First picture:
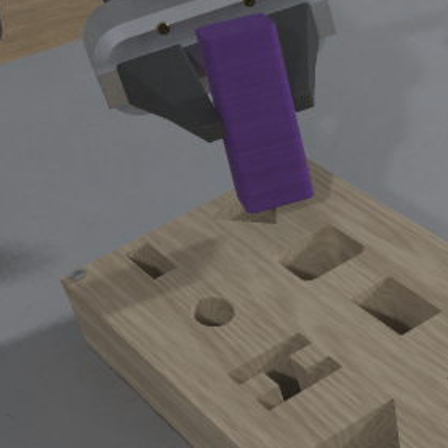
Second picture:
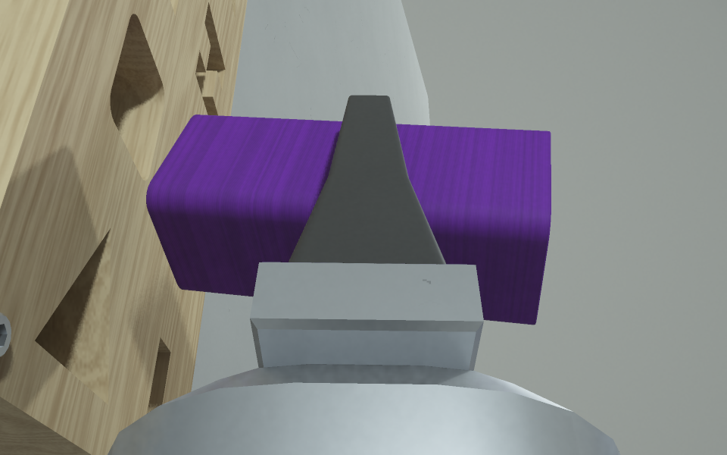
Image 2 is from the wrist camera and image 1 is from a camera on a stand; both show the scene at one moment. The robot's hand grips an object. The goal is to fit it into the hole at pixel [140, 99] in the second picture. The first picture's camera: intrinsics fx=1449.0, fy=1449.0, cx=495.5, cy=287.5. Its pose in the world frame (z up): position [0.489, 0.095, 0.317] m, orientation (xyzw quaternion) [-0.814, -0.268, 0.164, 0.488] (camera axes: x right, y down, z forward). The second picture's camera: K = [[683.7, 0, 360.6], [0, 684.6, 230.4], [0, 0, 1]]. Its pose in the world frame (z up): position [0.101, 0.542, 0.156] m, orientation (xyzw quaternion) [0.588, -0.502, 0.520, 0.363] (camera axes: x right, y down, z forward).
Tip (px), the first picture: (275, 196)
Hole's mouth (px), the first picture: (318, 253)
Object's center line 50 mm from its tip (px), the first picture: (243, 63)
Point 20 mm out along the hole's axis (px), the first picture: (304, 206)
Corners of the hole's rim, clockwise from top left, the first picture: (269, 256), (329, 223), (368, 249), (307, 283)
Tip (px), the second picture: (189, 202)
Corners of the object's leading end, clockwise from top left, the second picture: (197, 106), (226, 207), (181, 297), (140, 195)
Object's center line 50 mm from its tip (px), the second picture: (462, 222)
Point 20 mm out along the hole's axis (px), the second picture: (238, 100)
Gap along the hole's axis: 13.8 mm
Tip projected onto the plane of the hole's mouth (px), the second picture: (114, 201)
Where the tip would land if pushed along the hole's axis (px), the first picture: (285, 227)

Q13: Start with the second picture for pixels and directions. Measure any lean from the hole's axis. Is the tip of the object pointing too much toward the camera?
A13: No

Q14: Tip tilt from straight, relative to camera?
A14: 11° away from the camera.

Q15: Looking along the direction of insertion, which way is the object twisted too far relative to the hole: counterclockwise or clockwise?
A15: clockwise

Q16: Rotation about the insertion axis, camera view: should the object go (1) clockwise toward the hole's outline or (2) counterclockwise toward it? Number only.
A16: 2

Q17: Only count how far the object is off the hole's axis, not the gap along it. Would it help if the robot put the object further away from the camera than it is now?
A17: Yes

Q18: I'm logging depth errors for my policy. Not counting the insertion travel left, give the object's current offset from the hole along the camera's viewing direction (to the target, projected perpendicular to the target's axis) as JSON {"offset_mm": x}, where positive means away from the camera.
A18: {"offset_mm": -15.7}

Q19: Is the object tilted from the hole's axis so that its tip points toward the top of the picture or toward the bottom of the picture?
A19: Up

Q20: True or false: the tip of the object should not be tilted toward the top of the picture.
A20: True
